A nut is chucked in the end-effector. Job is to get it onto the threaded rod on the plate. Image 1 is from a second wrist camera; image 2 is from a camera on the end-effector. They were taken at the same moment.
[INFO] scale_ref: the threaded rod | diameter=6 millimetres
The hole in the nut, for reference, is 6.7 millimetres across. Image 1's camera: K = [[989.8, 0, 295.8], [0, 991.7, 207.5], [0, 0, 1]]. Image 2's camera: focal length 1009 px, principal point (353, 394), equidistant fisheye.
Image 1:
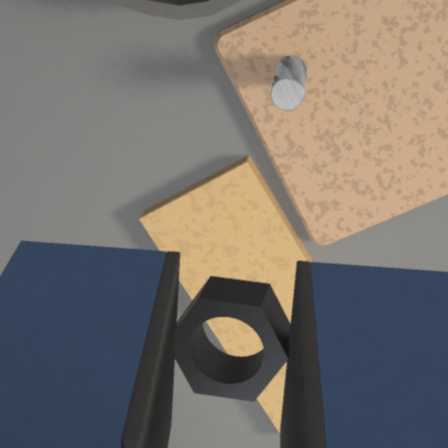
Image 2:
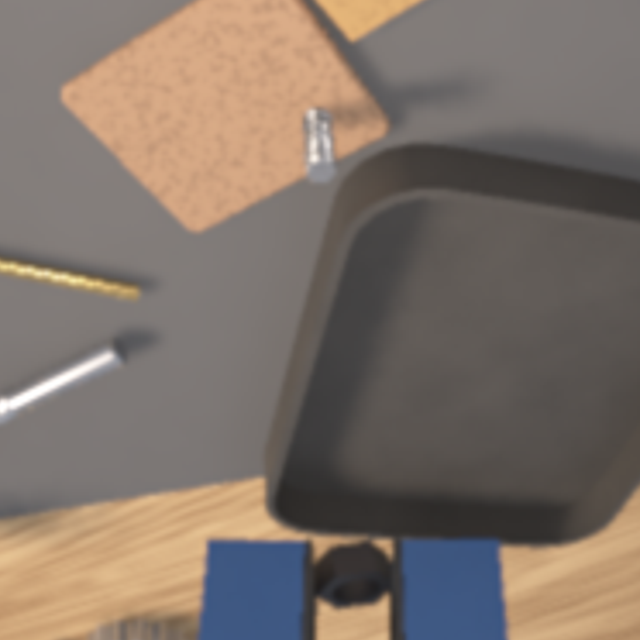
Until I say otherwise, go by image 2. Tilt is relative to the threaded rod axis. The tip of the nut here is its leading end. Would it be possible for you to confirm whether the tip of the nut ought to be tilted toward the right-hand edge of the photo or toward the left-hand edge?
It ought to be tilted toward the right-hand edge.

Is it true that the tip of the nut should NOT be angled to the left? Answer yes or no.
yes
